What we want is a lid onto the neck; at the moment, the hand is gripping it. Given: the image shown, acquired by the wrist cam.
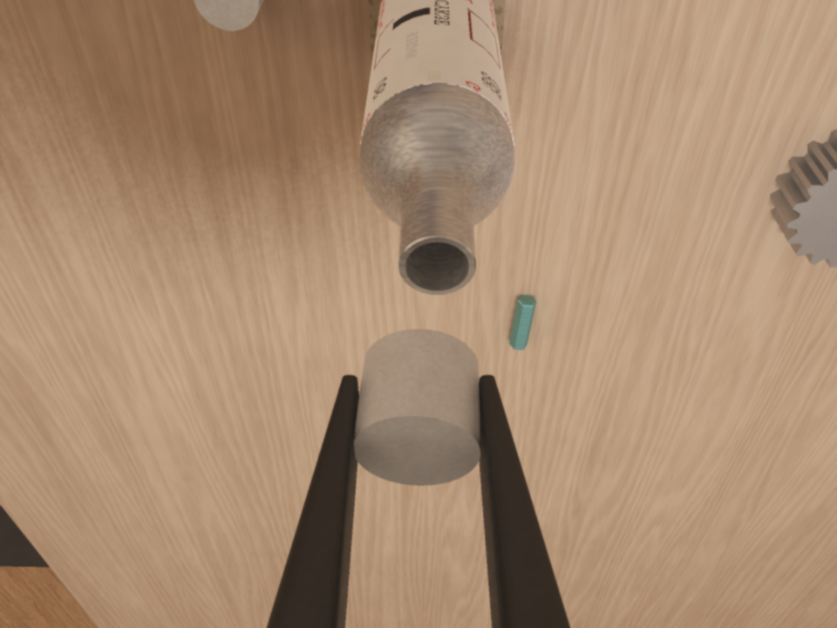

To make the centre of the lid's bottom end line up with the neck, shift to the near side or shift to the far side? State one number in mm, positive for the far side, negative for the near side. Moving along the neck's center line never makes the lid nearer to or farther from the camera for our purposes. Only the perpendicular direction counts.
-7.6
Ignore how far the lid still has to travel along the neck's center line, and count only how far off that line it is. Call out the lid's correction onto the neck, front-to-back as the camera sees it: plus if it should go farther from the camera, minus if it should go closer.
-7.6 mm
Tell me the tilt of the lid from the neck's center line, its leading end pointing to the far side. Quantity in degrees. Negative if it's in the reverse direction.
-2.3
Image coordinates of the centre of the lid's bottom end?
(421, 366)
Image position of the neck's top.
(437, 267)
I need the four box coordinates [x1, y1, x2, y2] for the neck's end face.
[398, 236, 476, 295]
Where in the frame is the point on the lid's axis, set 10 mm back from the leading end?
(418, 413)
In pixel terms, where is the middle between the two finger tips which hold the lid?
(418, 396)
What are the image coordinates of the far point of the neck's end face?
(436, 296)
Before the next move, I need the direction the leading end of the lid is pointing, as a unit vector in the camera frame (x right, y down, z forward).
[0.05, -0.73, 0.69]
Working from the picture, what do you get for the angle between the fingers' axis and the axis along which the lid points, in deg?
3.2°
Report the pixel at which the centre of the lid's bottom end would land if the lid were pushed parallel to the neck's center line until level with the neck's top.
(422, 297)
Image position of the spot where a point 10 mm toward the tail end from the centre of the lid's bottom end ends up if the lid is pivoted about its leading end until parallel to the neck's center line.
(420, 411)
